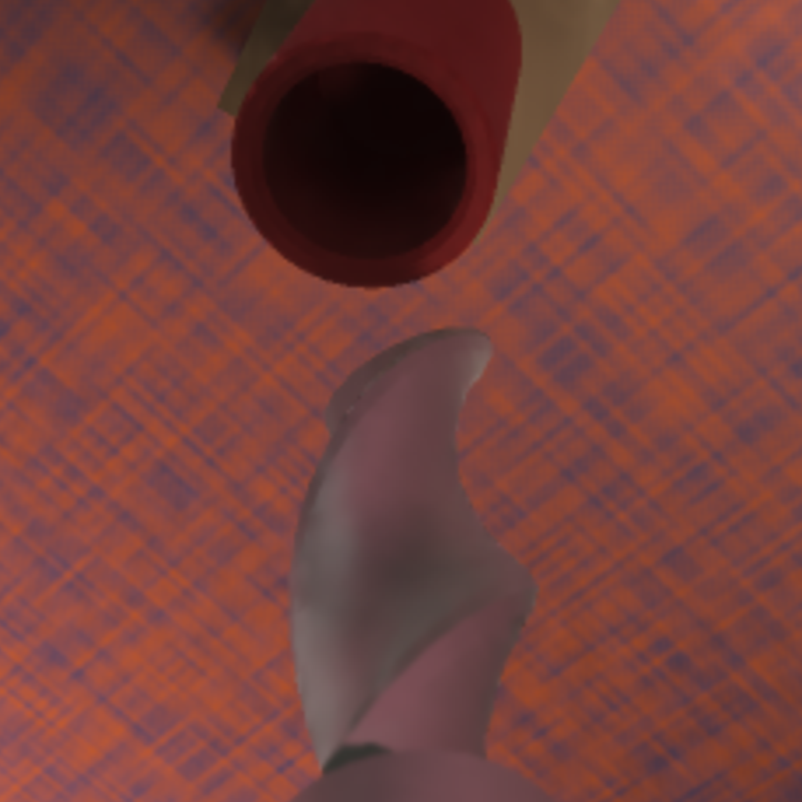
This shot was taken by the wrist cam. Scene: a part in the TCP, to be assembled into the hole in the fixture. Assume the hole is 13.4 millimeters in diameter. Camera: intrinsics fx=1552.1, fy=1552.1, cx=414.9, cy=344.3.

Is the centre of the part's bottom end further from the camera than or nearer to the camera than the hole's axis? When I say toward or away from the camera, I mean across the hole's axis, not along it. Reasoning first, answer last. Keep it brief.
Leading end at (407, 383), hole at (362, 166)
Gap along the axis ≈ 1.1 mm
Pushed straight in, it lands at (409, 375)
Its miss has a component of 183.0 px further from the camera
Scale that way ≈ 13.85 px/mm
Offset = 183.0 / 13.85 = 13.2 mm
Final answer: further
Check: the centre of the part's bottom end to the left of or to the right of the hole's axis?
right
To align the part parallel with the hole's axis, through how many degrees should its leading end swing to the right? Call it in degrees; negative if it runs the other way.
6
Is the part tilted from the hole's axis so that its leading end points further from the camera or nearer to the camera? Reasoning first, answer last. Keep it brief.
Leading end at (407, 383)
30 mm back along its center line: (414, 623)
If it were straight, that would be at (335, 654)
The difference has a component of 50.6 px nearer to the camera
At about 16.39 px/mm, that's 50.6 / 16.39 = 3.1 mm
Its back end leans asin(3.1 / 30) = 6° that way, so its leading end points further from the camera
Final answer: further
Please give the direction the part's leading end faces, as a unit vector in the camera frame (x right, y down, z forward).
[-0.02, -0.37, 0.93]
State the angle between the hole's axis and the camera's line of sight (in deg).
21
